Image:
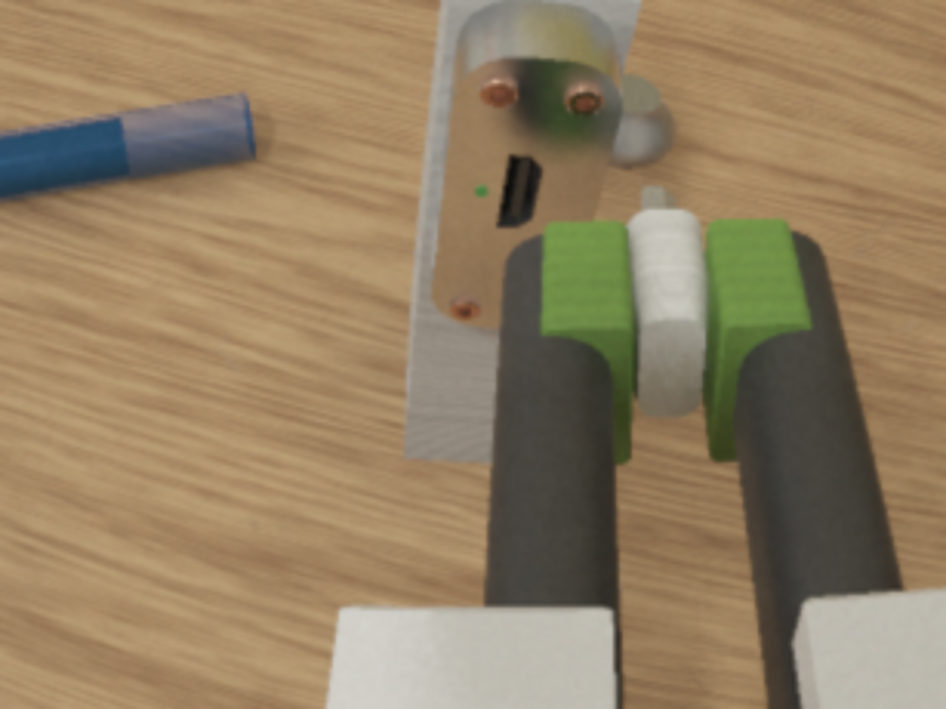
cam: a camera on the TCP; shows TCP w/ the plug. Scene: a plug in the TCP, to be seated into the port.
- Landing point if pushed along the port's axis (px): [654, 200]

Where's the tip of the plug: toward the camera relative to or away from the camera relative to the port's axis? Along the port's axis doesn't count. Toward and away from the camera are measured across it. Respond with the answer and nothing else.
Away

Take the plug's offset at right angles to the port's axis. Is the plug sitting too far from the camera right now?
Yes
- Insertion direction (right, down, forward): [-0.07, -0.74, 0.67]
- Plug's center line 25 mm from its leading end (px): [669, 357]

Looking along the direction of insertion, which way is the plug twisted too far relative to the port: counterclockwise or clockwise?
counterclockwise
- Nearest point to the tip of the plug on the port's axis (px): [520, 218]
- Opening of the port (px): [520, 193]

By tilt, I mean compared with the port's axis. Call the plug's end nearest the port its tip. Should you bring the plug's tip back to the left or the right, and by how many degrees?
The left, 2°

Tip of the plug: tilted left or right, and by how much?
Right by 2°
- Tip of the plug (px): [657, 225]

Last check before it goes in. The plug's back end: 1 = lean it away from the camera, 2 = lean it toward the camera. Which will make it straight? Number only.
1

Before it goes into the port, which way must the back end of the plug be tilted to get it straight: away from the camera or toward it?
The back end must be tilted 9° away from the camera.
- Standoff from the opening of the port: 0.0047 m
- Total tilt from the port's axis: 9°
